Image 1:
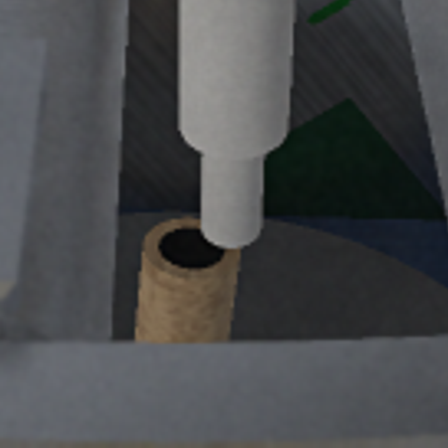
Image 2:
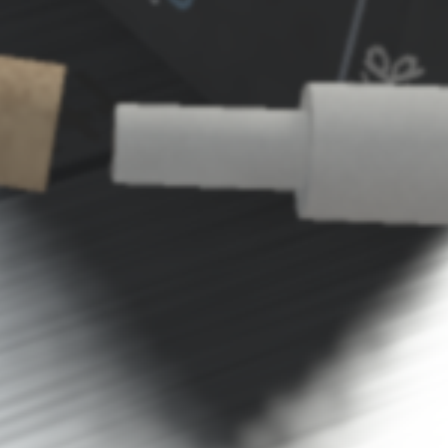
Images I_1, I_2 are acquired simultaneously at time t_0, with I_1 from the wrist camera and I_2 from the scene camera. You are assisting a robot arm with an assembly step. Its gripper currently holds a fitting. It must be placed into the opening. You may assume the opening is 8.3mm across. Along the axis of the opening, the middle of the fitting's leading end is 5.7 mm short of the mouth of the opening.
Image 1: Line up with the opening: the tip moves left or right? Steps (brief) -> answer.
Tip at (231, 228), opening at (191, 248)
Gap along the axis ≈ 5.7 mm
Pushed straight in, it lands at (226, 262)
Its miss has a component of 36.2 px right
Scale that way ≈ 8.11 px/mm
Offset = 36.2 / 8.11 = 4.5 mm
Final answer: left
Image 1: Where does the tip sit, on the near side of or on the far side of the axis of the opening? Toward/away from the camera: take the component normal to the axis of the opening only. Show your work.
Image 1: tip at (231, 228), opening at (191, 248)
Image 2: tip at (114, 143), opening at (54, 129)
Let g be the gap along the axis, d the offset away from image 1's camera, and s the offset to the right in image 1
s ≈ 4.5 mm
In image 1 it looks 2.9 mm out along the axis: 0.76 g + 0.65 d - 0.01 s = 2.9
In image 2 it looks 0.5 mm across the axis (down is positive): 0.86 d + 0.51 s = 0.5
Solving: g = 5.7 mm, d = -2.1 mm
Final answer: near side
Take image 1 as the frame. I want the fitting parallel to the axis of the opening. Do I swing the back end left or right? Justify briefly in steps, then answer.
Tip at (231, 228)
30 mm back along its center line: (236, 35)
If it were straight, that would be at (256, 22)
The difference has a component of 19.0 px left
At about 9.1 px/mm, that's 19.0 / 9.1 = 2.1 mm
Its back end leans asin(2.1 / 30) = 4° that way, so its tip points right
Final answer: right
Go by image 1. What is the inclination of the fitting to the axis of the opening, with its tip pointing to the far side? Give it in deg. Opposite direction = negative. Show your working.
If it were straight, the fitting would be seen about 51° from end-on
It's seen about 45° from end-on
Its back end leans 51 - 45 = 6° to the near side, so its tip points to the far side
Final answer: 6
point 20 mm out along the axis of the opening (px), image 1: (205, 121)
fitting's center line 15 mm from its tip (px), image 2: (281, 149)
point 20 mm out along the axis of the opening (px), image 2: (268, 161)
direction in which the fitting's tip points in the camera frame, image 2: [-0.98, -0.04, 0.18]
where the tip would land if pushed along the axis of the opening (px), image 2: (53, 134)
